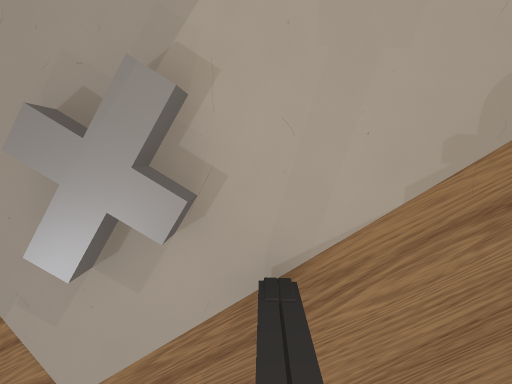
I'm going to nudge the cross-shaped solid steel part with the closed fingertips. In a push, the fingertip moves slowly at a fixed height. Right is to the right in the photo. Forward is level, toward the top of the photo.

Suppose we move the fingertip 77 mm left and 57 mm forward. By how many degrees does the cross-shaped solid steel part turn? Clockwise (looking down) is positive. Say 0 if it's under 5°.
0
